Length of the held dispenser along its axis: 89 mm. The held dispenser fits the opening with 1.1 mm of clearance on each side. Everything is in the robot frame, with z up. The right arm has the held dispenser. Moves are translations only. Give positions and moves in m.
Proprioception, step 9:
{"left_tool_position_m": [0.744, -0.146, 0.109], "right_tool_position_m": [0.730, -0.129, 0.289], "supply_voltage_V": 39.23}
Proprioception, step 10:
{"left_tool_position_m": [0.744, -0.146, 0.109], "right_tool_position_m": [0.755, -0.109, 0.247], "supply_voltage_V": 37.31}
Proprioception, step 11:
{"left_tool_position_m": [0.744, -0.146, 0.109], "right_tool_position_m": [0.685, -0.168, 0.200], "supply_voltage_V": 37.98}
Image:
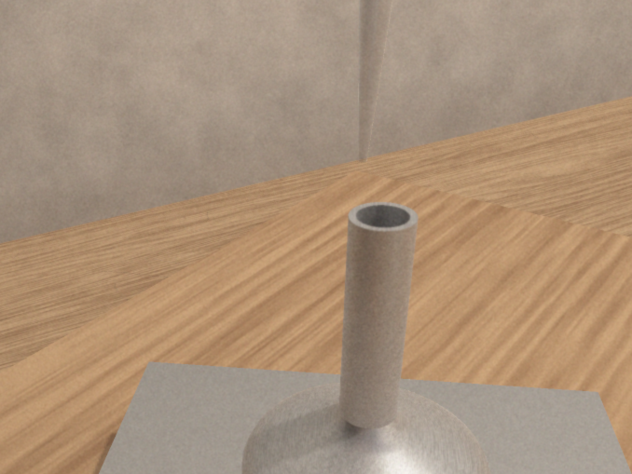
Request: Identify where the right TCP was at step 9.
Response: [0.730, -0.129, 0.289]
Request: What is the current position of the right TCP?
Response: [0.685, -0.168, 0.200]
